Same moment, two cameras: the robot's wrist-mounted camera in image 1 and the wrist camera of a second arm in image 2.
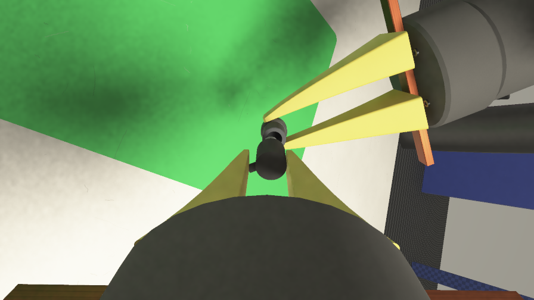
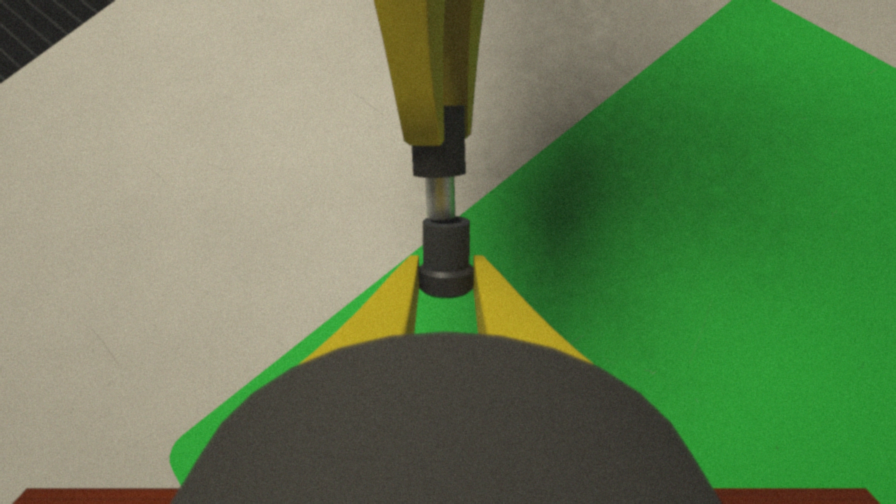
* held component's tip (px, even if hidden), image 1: (270,143)
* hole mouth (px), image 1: (274,139)
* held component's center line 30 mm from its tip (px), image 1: (271,162)
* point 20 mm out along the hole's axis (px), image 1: (274,149)
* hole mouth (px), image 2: (446,220)
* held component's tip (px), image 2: (441,217)
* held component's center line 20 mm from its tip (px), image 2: (438,155)
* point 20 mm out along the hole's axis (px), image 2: (446,157)
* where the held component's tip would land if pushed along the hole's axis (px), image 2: (441,218)
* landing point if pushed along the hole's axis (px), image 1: (270,143)
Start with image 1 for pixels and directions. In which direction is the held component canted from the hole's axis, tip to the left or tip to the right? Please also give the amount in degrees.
0°
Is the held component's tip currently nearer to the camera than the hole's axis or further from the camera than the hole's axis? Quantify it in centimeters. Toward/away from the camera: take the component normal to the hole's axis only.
further, 0.26 cm
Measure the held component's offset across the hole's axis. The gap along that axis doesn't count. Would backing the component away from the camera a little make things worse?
Yes
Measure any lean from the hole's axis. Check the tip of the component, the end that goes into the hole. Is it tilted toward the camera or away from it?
Toward the camera
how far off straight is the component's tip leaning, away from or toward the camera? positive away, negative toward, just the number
-2°
